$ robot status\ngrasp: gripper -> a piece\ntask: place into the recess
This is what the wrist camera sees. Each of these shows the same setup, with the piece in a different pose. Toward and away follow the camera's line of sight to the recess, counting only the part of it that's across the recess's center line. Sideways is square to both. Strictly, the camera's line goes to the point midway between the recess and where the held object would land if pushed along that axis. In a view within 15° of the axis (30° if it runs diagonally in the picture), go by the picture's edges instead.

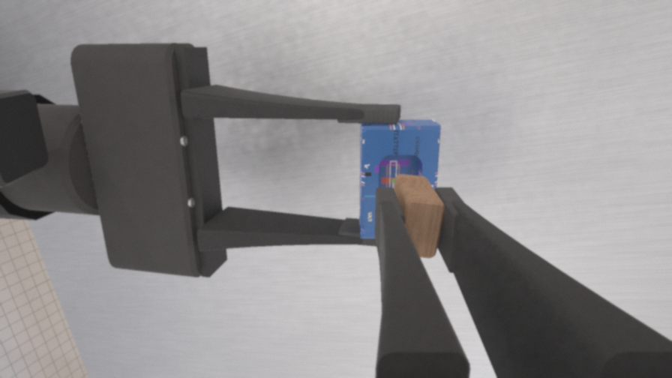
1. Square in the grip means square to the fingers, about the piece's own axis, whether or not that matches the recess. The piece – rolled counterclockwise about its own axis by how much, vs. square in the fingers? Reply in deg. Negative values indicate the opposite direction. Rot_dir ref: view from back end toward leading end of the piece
-7
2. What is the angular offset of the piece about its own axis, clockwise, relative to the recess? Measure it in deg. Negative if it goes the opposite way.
7
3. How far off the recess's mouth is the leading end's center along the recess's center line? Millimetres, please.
28 mm

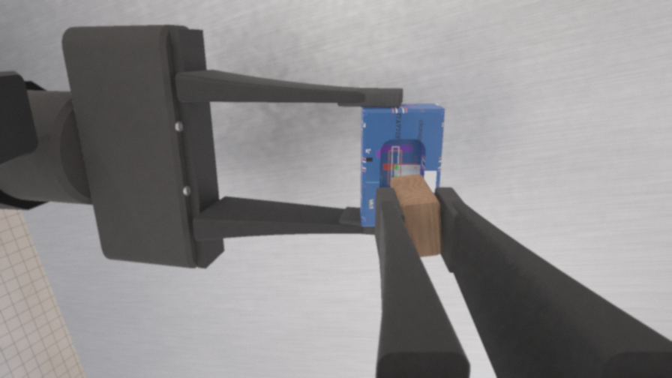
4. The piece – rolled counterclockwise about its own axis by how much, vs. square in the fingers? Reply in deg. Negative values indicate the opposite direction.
7
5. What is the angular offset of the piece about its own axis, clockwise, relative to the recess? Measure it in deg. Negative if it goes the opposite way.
-7
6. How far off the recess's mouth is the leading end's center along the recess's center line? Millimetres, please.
24 mm

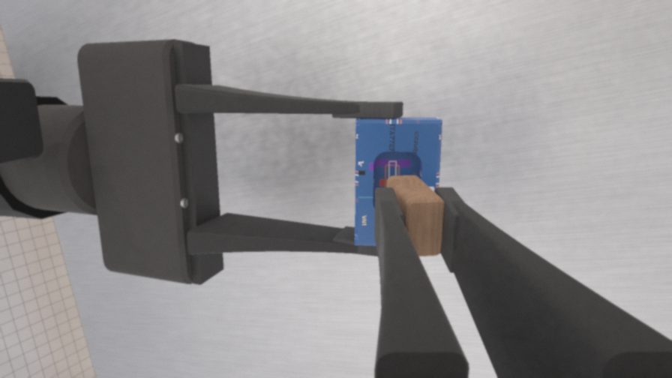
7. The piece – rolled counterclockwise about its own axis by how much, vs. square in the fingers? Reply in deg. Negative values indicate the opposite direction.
0
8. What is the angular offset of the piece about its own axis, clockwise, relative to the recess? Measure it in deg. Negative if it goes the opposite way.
0
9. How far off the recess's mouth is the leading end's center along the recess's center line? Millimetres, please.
Hard to tell from nearly end-on: probably 0 to 12 mm. A look from the side would help.

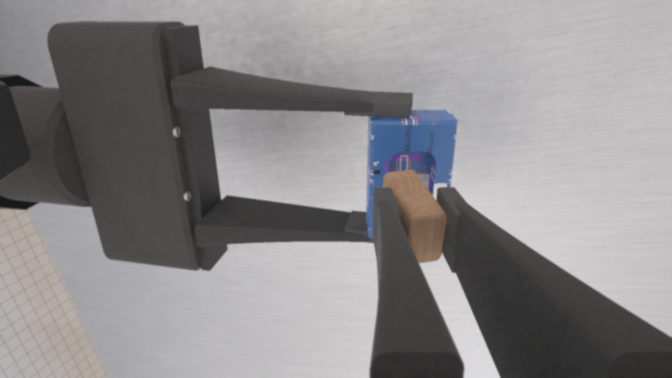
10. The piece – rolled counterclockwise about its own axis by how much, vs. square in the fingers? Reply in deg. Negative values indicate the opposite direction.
-1
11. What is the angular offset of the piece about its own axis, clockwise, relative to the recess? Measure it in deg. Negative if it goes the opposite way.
0
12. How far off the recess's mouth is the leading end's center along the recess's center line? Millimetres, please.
15 mm

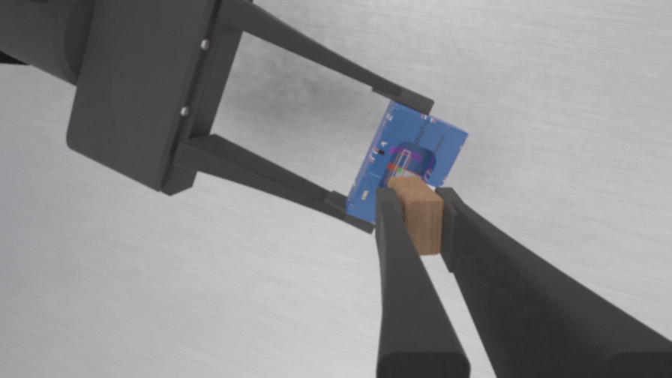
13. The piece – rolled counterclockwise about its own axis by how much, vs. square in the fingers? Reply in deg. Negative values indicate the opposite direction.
0
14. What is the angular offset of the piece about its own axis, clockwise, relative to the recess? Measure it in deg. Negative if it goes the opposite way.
-23
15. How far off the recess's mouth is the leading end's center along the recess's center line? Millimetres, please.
23 mm

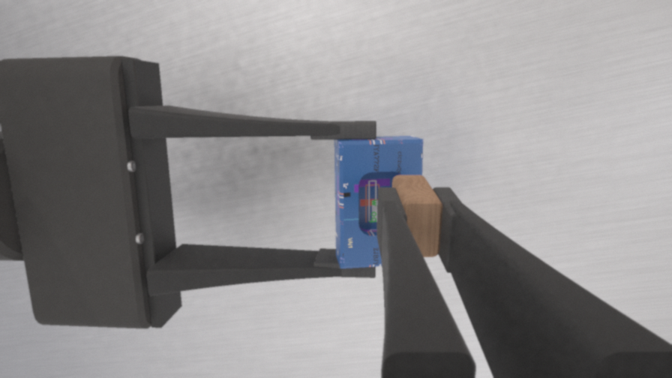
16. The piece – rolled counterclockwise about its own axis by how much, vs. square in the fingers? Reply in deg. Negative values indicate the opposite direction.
0
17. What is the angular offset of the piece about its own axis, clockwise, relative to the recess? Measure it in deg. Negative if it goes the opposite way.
0
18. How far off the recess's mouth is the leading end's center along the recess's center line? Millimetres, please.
9 mm

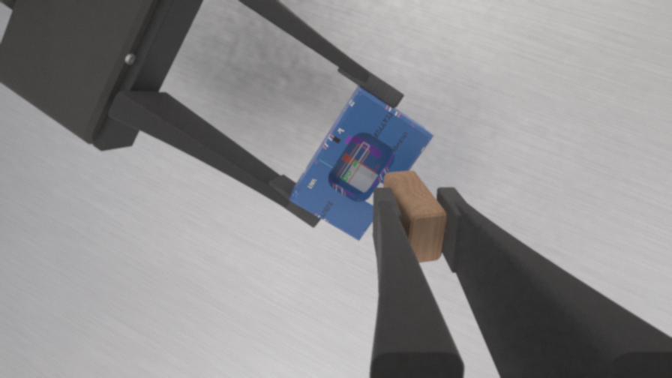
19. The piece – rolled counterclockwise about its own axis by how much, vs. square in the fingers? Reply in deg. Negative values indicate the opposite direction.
-1
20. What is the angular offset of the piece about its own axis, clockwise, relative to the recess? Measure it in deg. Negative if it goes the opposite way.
-33
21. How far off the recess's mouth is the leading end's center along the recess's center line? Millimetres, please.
8 mm

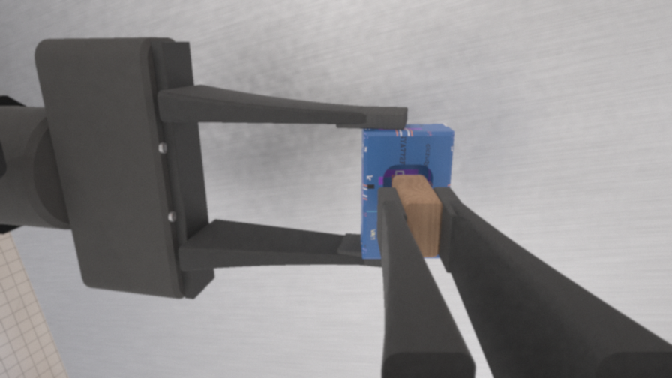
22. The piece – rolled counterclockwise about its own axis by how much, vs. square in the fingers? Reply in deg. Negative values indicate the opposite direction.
0
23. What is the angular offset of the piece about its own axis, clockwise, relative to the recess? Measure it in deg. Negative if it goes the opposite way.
0
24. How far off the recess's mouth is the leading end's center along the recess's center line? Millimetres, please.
2 mm
